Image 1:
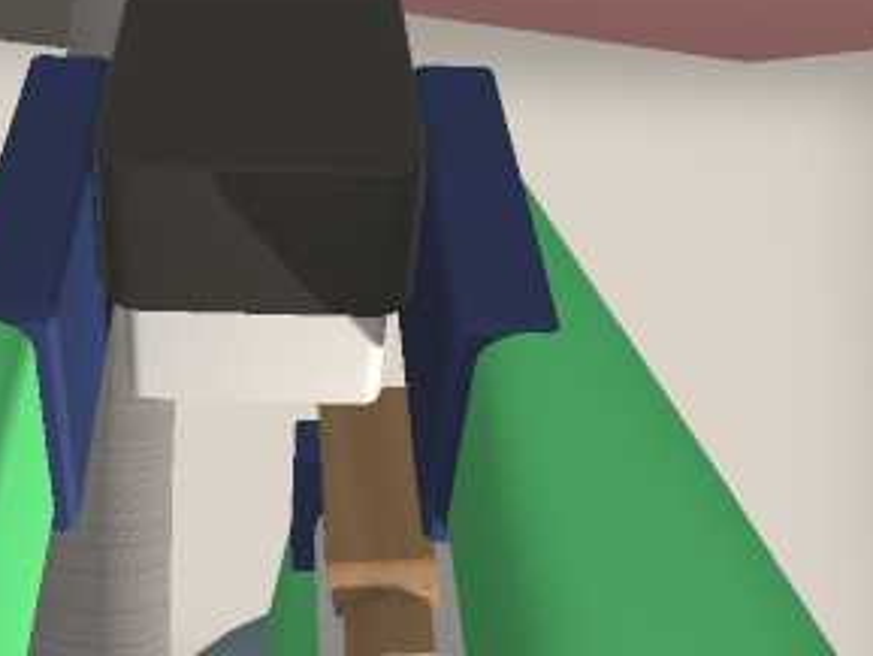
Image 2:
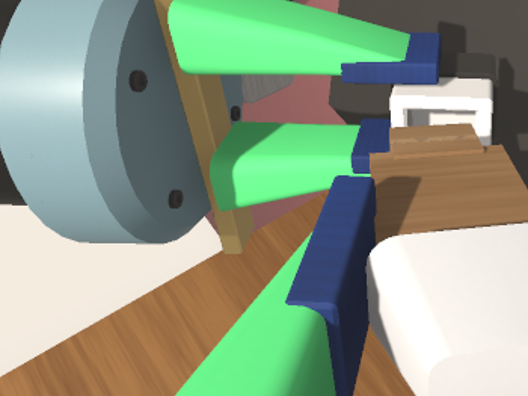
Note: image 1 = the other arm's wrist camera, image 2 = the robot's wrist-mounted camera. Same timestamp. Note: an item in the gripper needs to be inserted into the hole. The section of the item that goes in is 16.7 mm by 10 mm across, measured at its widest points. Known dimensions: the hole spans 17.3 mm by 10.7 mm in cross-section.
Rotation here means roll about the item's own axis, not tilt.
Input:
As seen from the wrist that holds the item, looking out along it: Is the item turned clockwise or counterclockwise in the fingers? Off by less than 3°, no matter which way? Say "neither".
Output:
neither

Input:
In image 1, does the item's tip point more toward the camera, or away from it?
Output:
Toward

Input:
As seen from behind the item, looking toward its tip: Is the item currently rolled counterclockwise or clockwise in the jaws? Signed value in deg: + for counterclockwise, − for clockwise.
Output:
+0.9
